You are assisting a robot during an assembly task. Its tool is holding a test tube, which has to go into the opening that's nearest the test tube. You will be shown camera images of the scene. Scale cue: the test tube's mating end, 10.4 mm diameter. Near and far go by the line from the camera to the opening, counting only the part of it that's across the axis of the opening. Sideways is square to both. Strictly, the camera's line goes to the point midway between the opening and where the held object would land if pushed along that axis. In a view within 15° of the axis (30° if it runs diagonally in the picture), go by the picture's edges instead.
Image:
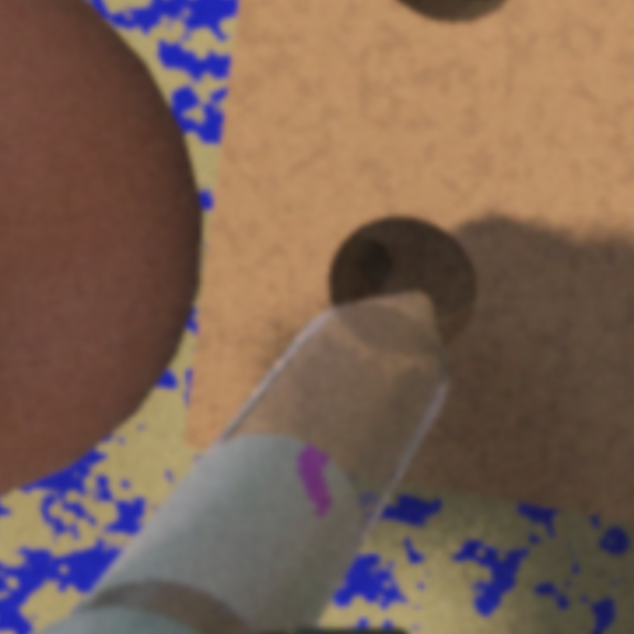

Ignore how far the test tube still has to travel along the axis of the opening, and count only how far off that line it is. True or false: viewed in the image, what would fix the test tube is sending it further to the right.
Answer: False
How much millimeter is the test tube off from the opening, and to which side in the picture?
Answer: 1.7 mm to the right
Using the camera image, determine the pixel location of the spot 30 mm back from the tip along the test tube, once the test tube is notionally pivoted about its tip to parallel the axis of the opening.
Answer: (226, 582)
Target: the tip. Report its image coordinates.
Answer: (414, 308)
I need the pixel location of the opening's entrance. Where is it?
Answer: (402, 286)
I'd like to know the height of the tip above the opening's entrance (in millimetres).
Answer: 7.0 mm
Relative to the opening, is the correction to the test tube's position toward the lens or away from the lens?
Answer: Away from the lens
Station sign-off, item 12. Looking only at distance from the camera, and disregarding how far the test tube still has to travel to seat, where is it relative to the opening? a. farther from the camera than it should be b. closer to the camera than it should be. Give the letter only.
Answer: b
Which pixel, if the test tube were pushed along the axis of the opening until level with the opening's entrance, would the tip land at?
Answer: (444, 264)
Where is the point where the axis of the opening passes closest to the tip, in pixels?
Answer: (369, 331)
